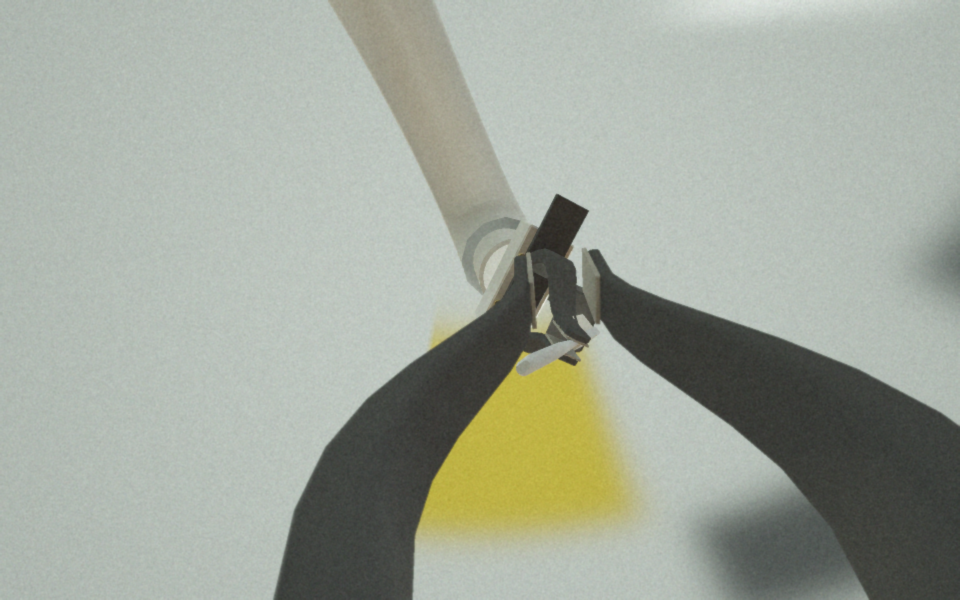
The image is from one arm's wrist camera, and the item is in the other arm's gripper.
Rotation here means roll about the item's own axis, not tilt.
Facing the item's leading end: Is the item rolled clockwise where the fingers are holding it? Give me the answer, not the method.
yes

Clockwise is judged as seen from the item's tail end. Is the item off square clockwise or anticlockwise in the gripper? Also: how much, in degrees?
anticlockwise, 22 degrees

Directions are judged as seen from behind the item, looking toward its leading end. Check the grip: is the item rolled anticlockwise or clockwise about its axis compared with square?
anticlockwise

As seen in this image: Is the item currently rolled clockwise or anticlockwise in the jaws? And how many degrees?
clockwise, 22 degrees
